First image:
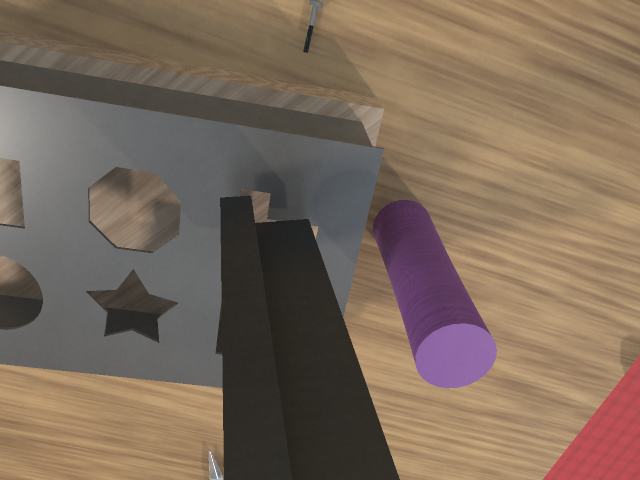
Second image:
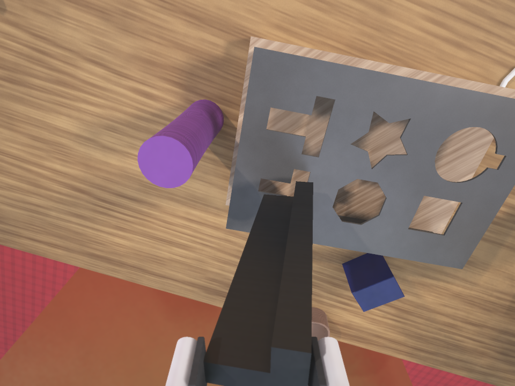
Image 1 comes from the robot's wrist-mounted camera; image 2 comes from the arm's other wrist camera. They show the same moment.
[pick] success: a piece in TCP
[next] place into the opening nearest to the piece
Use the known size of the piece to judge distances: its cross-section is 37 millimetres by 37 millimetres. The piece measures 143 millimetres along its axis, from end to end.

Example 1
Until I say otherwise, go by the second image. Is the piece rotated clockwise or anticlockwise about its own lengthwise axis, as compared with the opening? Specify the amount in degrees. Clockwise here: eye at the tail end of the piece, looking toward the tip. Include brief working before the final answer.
Across its tip, its midline runs from (263, 200) to (311, 204)
Matched to the opening, that would run from (264, 197) to (310, 208)
So it's rolled about 10° anticlockwise
=> 10° anticlockwise
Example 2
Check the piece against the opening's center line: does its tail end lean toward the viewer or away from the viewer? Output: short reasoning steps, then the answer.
Tip at (287, 202)
50 mm back along its center line: (280, 237)
If it were straight, that would be at (291, 239)
The difference has a component of 2.8 px toward the viewer
At about 1.32 px/mm, that's 2.8 / 1.32 = 2.1 mm
Its tail end leans asin(2.1 / 50) = 2° that way, so its tip points away from the viewer
=> toward
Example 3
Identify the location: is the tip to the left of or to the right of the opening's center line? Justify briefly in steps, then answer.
Tip at (287, 202), opening at (282, 188)
Gap along the axis ≈ 12.8 mm
Pushed straight in, it lands at (286, 195)
Its miss has a component of 3.7 px to the right
Scale that way ≈ 1.23 px/mm
Offset = 3.7 / 1.23 = 3.0 mm
=> right
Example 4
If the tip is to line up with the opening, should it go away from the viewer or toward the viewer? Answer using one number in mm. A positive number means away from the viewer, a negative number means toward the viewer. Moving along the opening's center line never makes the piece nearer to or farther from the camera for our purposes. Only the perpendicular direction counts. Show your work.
The second image: tip at (287, 202), opening at (282, 188)
The first image: tip at (266, 233), opening at (276, 232)
Let g be the gap along the axis, d the offset away from the second image's camera, and s the offset to the right in the second image
s ≈ 3.0 mm
In the second image it looks 11.0 mm out along the axis: 0.43 g + 0.9 d - 0.01 s = 11.0
In the first image it looks 1.0 mm out along the axis: 0.44 g - 0.87 d + 0.21 s = 1.0
Solving: g = 12.9 mm, d = 6.1 mm
=> -6.1
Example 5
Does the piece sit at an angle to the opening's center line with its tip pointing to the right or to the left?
right
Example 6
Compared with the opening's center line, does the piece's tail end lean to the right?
no
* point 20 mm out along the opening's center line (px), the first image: (275, 252)
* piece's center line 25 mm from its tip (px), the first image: (272, 262)
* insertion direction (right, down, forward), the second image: [0.04, -0.44, 0.90]
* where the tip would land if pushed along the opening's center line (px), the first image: (268, 221)
